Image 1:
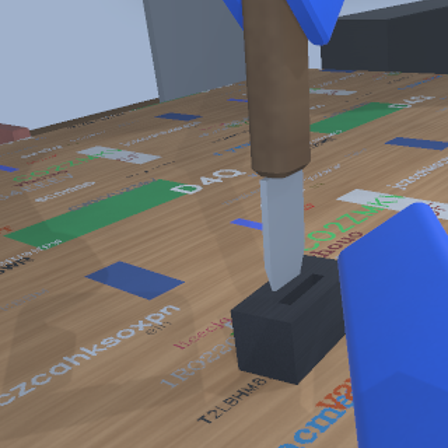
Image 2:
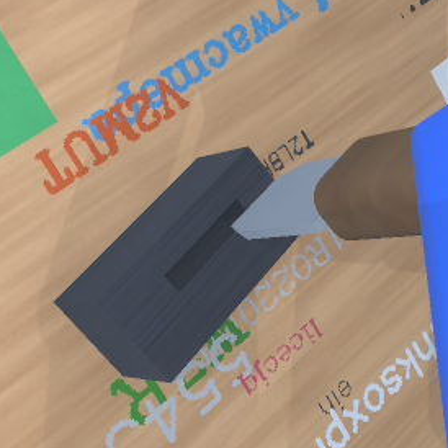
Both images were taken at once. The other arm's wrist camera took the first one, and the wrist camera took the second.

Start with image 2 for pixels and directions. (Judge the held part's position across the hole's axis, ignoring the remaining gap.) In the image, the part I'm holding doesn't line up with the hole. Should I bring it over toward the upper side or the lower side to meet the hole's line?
lower
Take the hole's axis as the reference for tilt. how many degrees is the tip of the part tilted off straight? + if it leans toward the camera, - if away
-3°
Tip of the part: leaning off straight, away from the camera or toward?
Away
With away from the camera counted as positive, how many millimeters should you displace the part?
-7.2 mm
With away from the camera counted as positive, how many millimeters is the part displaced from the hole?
7.2 mm
